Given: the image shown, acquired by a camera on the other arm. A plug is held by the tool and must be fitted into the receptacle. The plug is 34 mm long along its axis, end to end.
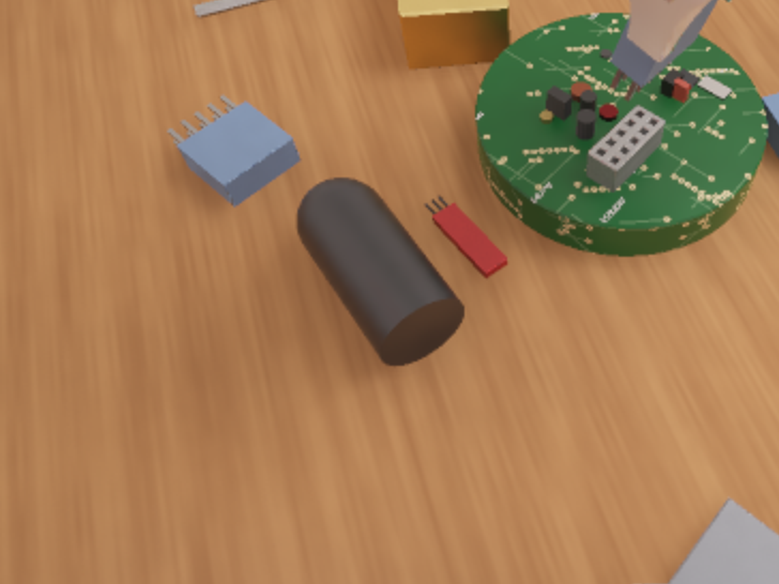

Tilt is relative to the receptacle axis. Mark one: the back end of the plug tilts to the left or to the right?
right
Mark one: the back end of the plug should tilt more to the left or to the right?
left
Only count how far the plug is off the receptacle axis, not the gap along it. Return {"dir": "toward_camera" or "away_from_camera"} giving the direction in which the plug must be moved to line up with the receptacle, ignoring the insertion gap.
{"dir": "toward_camera"}
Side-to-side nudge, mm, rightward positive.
-1 mm
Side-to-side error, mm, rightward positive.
1 mm
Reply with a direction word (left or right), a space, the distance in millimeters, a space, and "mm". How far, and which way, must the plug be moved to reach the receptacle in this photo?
left 1 mm
